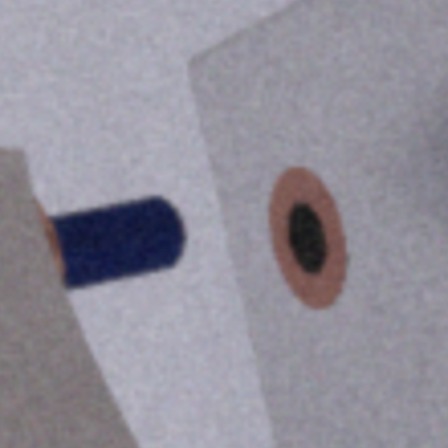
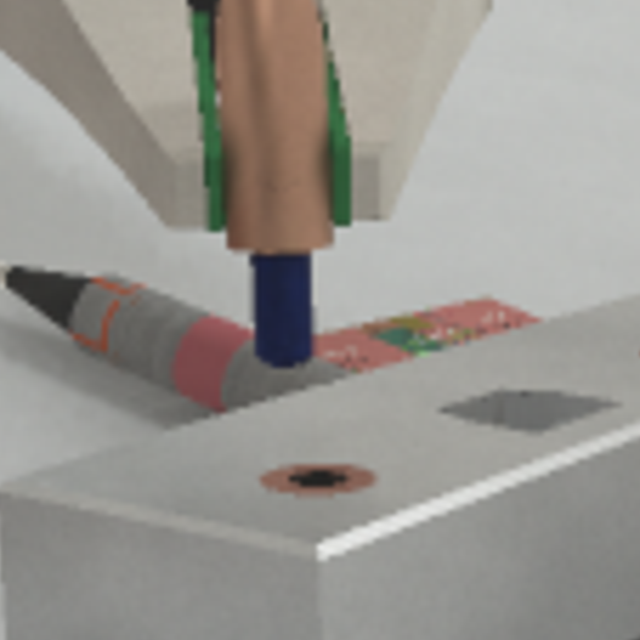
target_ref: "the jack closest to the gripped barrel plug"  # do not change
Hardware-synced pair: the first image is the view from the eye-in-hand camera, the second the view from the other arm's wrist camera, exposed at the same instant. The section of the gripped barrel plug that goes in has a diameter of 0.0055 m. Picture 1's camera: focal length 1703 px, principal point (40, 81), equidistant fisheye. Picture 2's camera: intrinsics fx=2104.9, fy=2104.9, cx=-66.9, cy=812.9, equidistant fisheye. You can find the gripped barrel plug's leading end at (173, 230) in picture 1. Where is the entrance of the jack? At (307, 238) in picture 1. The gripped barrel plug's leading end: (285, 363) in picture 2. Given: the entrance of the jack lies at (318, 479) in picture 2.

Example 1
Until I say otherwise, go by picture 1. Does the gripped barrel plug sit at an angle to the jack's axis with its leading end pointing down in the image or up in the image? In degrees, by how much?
0 degrees
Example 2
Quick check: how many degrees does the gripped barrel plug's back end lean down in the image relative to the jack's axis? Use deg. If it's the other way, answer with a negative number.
0
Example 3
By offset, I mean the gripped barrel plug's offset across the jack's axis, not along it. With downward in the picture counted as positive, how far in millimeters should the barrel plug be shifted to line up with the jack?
+3 mm
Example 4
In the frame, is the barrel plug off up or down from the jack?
up
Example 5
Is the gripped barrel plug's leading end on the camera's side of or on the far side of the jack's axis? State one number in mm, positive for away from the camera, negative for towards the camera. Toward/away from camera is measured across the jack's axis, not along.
-1
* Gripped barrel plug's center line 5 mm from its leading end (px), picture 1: (112, 242)
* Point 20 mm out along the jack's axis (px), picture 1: (68, 290)
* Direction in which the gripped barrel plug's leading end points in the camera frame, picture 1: [0.91, -0.15, 0.38]
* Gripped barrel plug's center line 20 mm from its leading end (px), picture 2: (275, 146)
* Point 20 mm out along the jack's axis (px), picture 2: (310, 268)
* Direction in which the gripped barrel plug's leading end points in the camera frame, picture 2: [0.08, 0.91, 0.40]
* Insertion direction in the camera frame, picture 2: [0.08, 0.91, 0.40]
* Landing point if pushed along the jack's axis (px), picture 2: (289, 483)
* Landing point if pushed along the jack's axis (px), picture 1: (307, 201)
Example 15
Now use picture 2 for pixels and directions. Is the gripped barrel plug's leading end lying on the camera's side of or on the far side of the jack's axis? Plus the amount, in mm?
1 mm to the camera's side
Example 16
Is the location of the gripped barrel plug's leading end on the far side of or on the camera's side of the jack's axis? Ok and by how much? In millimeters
1 mm to the camera's side
